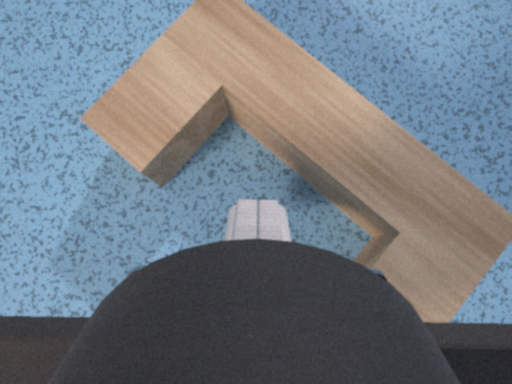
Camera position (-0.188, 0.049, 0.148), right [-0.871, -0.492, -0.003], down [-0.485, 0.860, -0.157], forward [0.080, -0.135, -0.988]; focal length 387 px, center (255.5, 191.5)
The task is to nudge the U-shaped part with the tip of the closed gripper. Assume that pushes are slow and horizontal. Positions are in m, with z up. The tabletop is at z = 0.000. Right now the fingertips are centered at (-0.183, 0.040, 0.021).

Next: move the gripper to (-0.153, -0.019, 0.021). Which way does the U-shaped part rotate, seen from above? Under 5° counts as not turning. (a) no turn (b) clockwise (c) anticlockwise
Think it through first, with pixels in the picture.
The push goes from (257, 220) to (264, 36).
In the picture, it goes mostly up.
The center of mass is at (305, 164). Projected to the push's height, it's at (307, 160).
The push's line passes left of the center of mass.
Pushing up, left of the center of mass, turns it clockwise.
Answer: b
